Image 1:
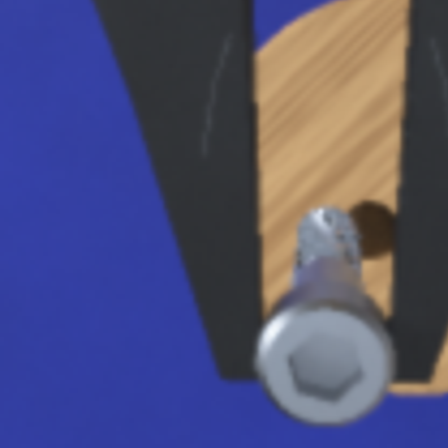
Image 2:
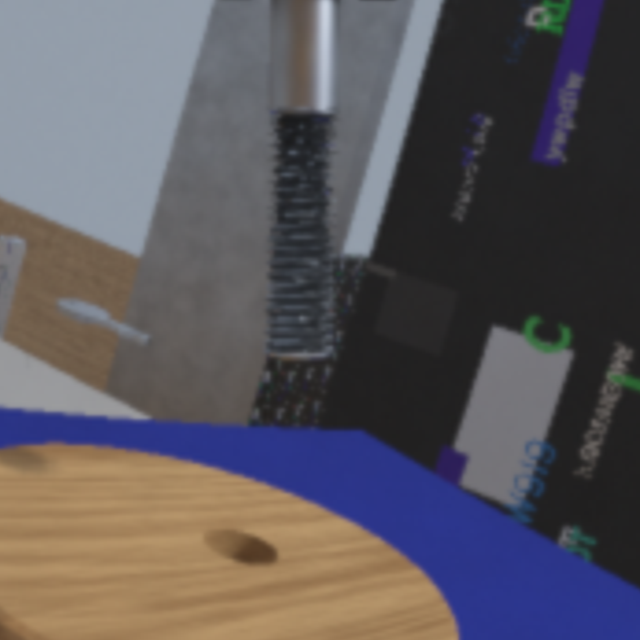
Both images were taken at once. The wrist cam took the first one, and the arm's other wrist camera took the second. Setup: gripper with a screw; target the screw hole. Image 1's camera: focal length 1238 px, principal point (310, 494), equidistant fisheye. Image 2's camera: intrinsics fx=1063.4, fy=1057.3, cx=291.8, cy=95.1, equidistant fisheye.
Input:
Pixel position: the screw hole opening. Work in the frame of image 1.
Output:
(370, 230)

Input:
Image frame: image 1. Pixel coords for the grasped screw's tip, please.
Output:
(327, 234)

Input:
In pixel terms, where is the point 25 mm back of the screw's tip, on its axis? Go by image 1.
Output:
(327, 273)

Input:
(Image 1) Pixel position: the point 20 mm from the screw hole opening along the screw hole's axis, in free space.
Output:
(344, 249)

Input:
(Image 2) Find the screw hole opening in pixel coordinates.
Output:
(240, 546)

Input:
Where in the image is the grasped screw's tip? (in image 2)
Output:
(299, 353)

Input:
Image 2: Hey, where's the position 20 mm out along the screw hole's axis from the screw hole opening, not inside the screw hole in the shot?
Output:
(277, 426)

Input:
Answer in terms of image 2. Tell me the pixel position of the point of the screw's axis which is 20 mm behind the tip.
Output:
(301, 210)

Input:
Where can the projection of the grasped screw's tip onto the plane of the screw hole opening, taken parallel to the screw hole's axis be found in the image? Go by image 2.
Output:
(236, 558)

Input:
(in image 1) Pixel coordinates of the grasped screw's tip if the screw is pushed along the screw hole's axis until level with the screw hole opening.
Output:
(373, 205)

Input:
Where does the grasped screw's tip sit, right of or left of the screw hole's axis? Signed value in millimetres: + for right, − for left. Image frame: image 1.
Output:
0

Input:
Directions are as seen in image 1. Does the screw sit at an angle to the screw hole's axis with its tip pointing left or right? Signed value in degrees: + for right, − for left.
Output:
-15

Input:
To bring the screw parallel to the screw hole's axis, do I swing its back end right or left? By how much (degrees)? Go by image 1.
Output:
Left, 15°

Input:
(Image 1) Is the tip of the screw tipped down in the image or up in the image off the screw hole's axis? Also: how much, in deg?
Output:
Up, 3°

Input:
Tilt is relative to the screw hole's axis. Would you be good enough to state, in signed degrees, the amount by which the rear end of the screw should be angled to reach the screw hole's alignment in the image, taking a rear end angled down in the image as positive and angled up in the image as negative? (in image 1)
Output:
-3°

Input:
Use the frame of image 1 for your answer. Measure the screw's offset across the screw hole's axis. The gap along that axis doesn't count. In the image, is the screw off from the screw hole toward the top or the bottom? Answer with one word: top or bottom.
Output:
top

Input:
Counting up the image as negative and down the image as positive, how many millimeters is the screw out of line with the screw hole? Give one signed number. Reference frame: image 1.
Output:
-5 mm

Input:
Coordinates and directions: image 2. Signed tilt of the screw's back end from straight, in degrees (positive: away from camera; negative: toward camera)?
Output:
+2°

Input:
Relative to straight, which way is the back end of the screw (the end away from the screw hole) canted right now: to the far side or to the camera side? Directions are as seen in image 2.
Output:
Far side
